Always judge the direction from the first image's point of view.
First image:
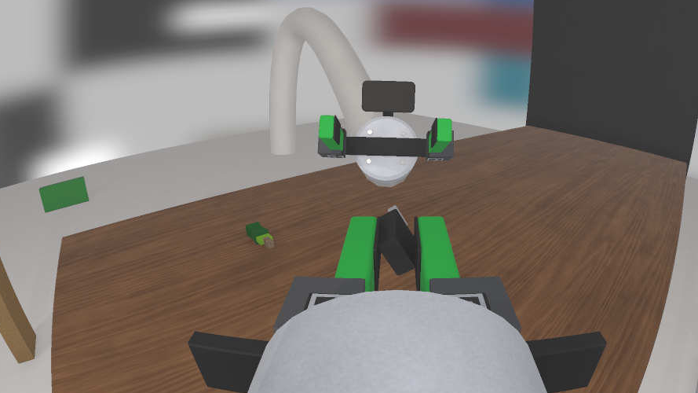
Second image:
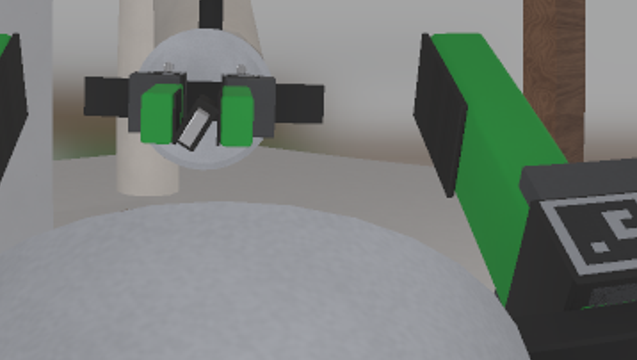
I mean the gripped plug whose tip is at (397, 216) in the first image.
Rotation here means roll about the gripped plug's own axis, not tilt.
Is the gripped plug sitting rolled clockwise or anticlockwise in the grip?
anticlockwise
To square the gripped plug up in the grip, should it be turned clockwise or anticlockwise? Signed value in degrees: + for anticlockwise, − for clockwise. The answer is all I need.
-30.1
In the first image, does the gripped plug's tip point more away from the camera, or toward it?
away
